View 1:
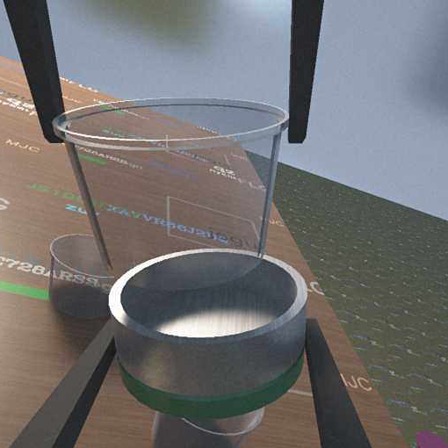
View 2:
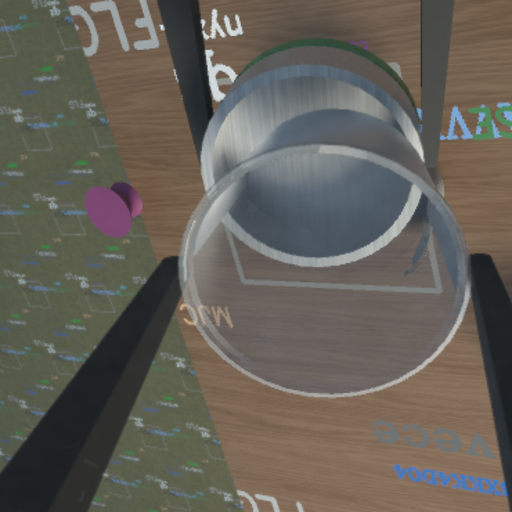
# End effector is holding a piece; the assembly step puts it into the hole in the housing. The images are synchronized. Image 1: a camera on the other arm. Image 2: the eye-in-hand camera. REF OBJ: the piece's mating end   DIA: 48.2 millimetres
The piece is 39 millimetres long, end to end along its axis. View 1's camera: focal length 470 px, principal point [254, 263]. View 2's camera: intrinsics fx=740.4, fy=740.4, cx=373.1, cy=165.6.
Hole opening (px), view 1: [209, 287]
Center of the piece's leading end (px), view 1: [185, 249]
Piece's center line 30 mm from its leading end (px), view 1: [177, 150]
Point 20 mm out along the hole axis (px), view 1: [207, 226]
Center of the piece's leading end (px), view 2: [336, 198]
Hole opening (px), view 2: [312, 172]
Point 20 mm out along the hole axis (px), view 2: [305, 207]
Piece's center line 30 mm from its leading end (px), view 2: [328, 257]
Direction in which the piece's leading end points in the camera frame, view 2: [0.02, -0.39, 0.92]
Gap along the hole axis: 12.0 mm
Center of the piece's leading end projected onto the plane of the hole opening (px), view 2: [339, 177]
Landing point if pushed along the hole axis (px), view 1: [187, 284]
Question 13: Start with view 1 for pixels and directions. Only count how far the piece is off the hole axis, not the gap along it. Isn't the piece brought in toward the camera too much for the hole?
No
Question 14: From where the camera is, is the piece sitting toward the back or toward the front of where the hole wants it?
back
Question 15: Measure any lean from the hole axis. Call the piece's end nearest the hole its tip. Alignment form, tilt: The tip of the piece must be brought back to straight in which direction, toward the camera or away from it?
The tip must be brought back 2.0° toward the camera.
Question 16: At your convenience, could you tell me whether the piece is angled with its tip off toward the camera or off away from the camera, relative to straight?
Away
